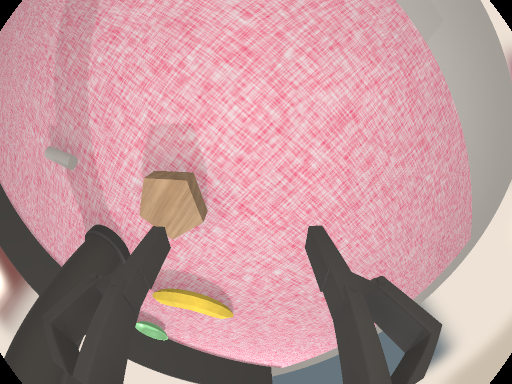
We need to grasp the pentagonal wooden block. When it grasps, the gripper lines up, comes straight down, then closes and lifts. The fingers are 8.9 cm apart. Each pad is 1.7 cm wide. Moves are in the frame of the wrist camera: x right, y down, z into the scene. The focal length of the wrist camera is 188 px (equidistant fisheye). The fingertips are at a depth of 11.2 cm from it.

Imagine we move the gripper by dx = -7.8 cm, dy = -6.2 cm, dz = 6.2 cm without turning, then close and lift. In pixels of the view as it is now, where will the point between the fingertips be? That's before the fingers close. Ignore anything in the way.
(166, 159)

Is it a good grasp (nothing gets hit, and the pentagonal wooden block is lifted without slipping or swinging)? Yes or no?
No

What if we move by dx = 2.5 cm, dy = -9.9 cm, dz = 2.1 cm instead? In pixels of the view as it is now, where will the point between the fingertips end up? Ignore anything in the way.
(272, 101)

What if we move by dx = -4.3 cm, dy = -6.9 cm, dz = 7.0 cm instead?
(201, 152)

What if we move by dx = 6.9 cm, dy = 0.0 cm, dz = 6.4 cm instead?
(314, 221)

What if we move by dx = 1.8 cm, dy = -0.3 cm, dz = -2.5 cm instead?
(267, 247)

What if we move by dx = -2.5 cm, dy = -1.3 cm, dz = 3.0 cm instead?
(207, 212)

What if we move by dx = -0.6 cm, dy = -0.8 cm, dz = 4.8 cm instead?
(234, 216)

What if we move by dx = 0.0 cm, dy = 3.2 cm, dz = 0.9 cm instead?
(237, 280)

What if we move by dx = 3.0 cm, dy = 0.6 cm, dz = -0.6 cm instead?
(285, 251)
